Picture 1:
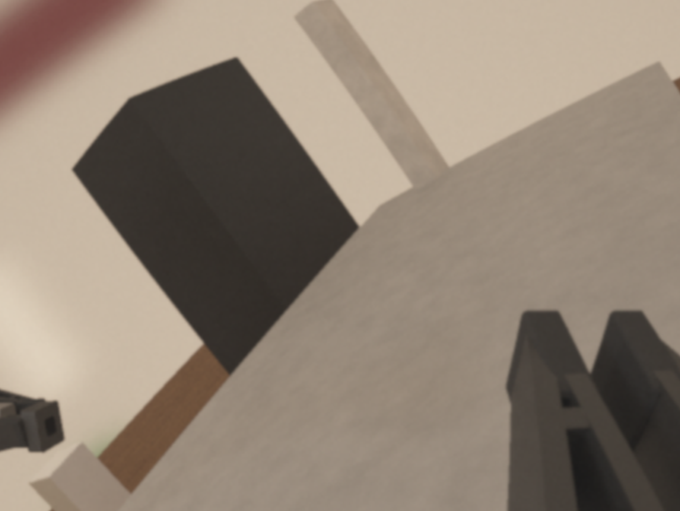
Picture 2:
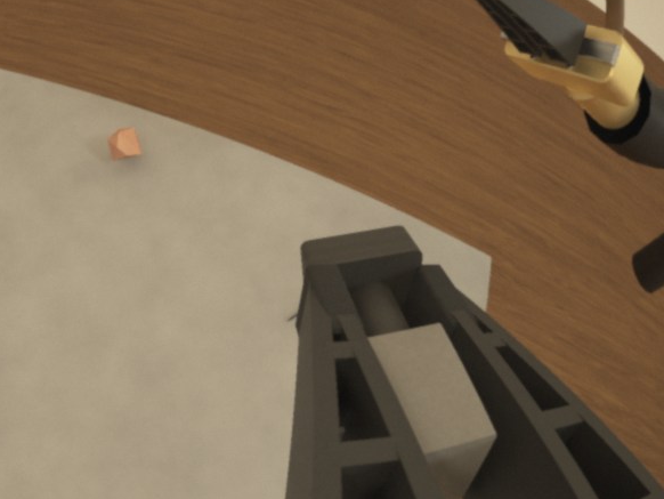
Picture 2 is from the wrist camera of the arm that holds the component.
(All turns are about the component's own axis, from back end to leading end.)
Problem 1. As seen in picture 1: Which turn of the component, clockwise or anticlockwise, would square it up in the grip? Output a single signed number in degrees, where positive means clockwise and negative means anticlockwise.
-12
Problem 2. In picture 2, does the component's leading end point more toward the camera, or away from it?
away
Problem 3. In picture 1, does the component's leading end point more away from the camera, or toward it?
toward
